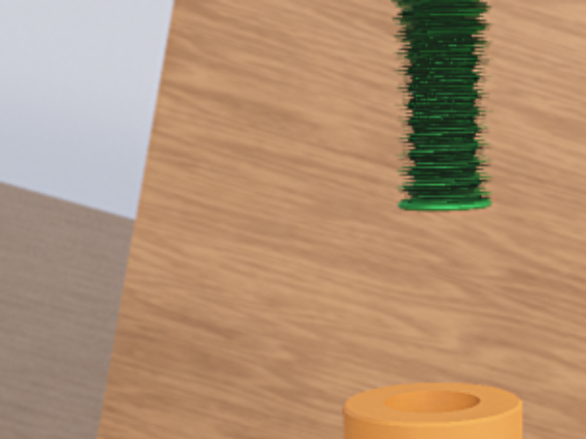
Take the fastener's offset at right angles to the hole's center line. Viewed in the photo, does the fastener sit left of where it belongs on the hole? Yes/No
No
